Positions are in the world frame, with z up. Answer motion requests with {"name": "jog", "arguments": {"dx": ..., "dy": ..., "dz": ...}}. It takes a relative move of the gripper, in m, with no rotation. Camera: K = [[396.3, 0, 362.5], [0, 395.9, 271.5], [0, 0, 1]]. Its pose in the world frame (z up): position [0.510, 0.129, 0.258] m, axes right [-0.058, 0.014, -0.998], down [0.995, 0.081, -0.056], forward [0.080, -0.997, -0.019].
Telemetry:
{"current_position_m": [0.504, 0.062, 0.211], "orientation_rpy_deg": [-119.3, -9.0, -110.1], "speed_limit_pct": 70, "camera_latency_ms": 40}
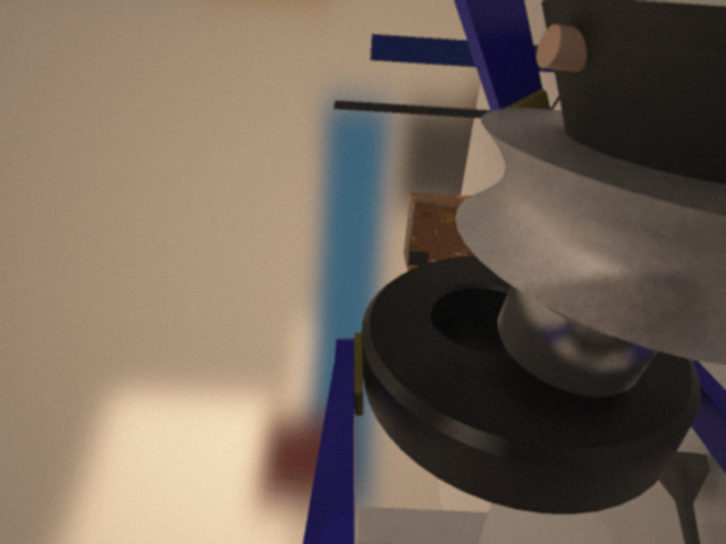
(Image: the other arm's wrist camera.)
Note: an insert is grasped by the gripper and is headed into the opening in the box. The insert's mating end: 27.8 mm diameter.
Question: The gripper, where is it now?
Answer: [0.504, 0.062, 0.211]
